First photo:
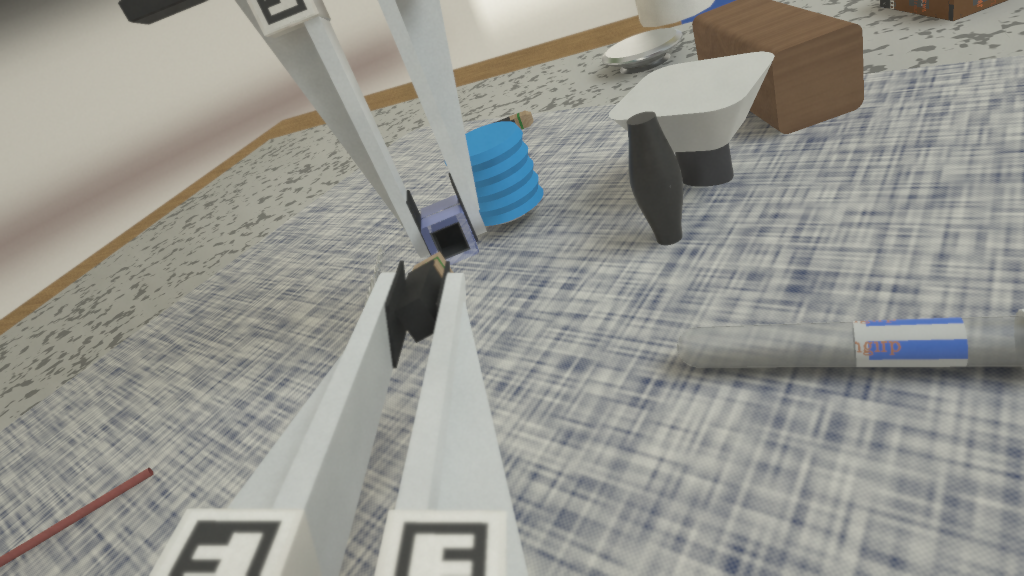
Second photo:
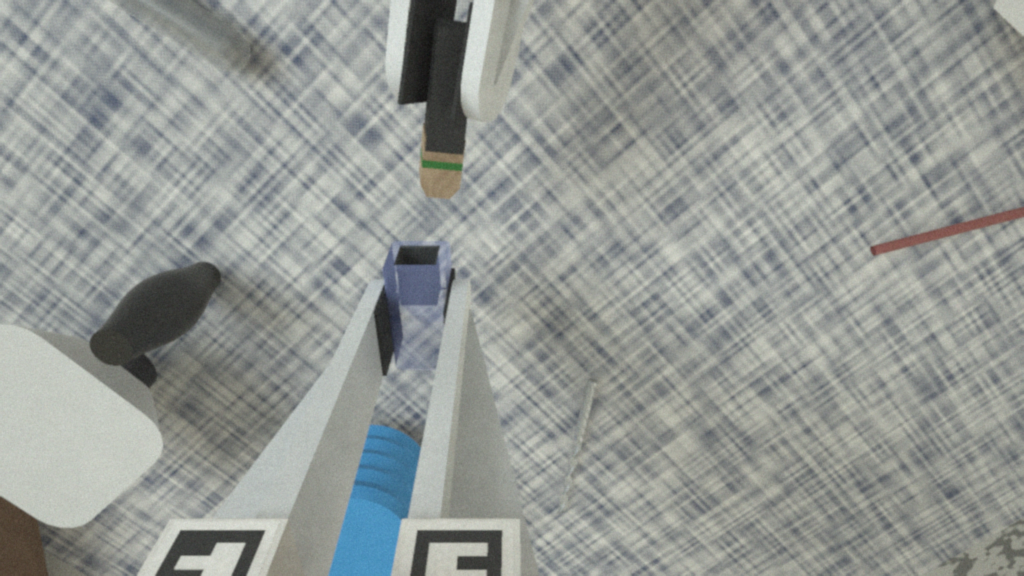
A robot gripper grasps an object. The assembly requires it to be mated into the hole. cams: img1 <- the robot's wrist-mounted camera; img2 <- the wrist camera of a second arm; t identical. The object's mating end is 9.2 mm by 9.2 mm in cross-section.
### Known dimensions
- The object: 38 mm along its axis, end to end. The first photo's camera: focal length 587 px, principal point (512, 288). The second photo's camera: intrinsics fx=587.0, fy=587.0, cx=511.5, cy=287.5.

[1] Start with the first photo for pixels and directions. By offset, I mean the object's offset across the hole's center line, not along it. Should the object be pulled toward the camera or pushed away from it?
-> pulled
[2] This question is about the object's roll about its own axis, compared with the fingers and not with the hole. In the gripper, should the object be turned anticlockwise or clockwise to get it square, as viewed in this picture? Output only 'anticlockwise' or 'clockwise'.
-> clockwise
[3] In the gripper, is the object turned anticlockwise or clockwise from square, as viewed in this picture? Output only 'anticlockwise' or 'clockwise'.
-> anticlockwise
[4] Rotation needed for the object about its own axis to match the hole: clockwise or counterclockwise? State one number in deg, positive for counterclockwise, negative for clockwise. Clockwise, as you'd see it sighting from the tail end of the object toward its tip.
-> -10
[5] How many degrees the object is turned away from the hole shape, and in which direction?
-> 10° counterclockwise
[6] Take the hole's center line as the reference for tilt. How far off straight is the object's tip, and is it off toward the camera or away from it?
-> 2°, toward the camera
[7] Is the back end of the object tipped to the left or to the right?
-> left
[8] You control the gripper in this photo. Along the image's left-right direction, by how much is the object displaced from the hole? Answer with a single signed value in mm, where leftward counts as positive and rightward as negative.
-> +6 mm
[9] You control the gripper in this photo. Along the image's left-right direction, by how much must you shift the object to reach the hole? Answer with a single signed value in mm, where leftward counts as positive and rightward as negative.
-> -6 mm
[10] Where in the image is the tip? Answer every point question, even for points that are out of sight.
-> (436, 266)
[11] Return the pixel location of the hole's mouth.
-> (450, 241)
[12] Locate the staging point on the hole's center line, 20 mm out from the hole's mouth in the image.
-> (453, 258)
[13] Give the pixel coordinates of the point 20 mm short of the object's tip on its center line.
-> (427, 292)
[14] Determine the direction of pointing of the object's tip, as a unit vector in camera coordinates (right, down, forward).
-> [0.01, -0.39, 0.92]
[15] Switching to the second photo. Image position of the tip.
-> (437, 193)
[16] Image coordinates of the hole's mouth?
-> (417, 255)
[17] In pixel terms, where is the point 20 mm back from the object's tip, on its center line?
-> (446, 111)
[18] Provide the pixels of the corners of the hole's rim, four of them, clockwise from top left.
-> (402, 246), (437, 246), (433, 264), (395, 264)
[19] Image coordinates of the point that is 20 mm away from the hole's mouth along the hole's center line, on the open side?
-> (410, 180)
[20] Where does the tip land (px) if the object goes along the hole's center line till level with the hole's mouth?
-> (441, 252)
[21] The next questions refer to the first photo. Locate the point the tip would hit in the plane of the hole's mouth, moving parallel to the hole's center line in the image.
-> (435, 251)
